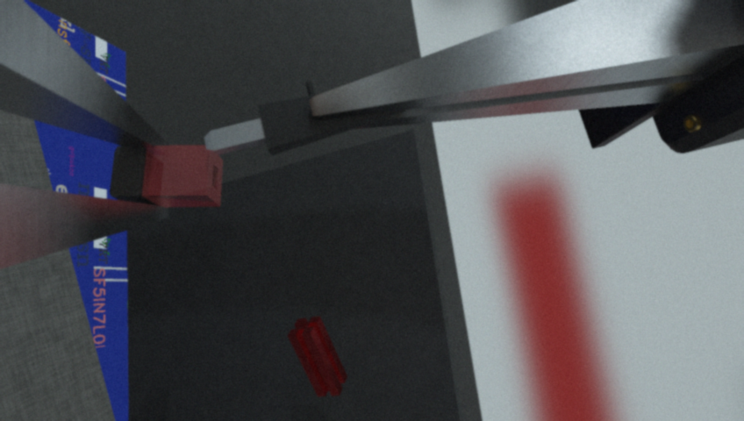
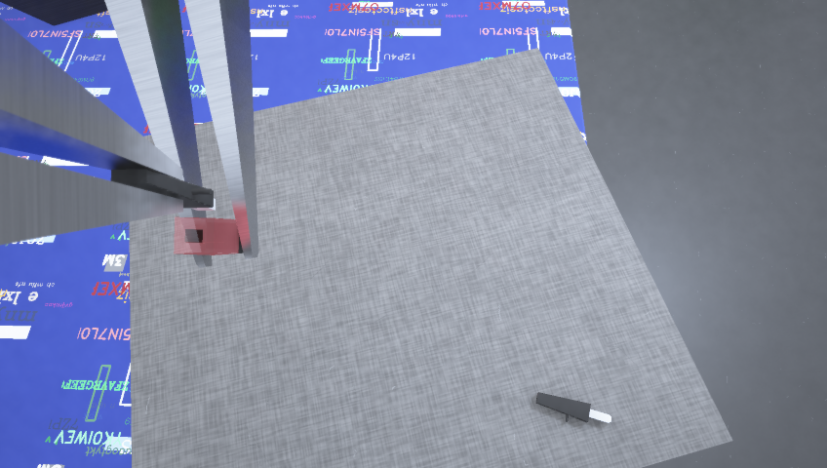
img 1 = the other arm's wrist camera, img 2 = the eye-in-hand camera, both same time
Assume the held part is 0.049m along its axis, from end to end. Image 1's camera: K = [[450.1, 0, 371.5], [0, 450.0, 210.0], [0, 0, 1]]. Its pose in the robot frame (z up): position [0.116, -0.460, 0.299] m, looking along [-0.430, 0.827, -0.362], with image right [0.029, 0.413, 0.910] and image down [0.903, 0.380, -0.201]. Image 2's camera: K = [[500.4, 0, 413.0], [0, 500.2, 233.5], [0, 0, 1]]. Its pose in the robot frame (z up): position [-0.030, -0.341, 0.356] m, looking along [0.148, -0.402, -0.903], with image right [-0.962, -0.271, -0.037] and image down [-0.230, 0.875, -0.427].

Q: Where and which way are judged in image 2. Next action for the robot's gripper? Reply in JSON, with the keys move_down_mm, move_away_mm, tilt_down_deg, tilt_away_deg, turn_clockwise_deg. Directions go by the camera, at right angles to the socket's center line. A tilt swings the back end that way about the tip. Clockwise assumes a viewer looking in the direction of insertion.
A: {"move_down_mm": 9.5, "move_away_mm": 4.8, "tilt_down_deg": 4, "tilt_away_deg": 13, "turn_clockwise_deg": 3}

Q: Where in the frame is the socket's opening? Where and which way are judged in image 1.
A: (215, 176)

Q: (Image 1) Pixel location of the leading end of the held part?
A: (206, 144)

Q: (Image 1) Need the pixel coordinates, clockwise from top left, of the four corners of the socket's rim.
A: (213, 163), (218, 168), (217, 189), (212, 185)

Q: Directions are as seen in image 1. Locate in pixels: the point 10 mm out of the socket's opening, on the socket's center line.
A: (254, 176)

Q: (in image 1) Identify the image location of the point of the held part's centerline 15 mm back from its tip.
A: (267, 129)

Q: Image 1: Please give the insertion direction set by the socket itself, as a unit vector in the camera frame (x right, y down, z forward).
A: [-1.00, 0.02, -0.03]

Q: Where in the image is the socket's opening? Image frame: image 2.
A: (193, 236)

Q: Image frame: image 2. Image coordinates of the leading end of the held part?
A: (209, 205)

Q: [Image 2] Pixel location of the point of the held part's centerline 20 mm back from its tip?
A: (183, 196)

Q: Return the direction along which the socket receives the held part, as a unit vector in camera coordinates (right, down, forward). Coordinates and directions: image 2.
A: [0.15, 0.00, 0.99]

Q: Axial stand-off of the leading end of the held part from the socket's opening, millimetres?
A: 1 mm

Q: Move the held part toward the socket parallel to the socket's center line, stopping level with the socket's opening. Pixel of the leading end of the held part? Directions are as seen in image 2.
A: (210, 205)

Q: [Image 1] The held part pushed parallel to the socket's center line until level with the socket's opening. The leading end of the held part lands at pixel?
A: (204, 144)
